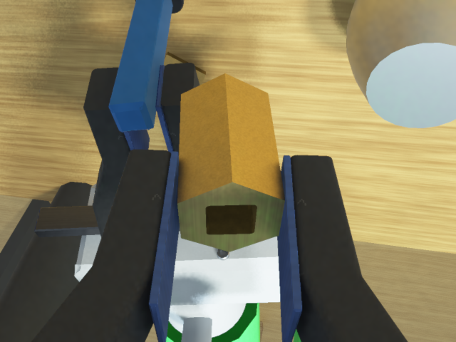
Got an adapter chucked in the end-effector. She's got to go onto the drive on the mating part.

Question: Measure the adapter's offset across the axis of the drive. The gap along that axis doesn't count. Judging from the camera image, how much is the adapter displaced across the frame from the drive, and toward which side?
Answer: 22.7 mm toward the right

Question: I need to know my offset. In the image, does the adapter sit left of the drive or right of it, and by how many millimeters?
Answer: Right of it, 22.7 mm

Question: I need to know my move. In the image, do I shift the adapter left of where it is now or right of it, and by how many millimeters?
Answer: Left of it, 22.7 mm

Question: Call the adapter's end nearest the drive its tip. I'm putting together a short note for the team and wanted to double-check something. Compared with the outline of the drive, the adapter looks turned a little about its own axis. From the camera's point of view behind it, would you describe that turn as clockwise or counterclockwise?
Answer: Clockwise

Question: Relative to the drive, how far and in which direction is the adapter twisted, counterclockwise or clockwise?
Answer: It's twisted 9° clockwise.

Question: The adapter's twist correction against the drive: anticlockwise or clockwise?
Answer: The twist correction is anticlockwise.

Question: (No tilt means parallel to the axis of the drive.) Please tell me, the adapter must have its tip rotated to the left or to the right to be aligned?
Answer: To the right.

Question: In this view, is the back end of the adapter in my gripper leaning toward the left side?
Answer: No

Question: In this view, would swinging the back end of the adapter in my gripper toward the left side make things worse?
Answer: No

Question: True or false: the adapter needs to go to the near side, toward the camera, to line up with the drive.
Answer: False

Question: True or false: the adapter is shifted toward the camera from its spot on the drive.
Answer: True

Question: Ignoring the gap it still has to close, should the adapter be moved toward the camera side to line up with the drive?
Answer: No
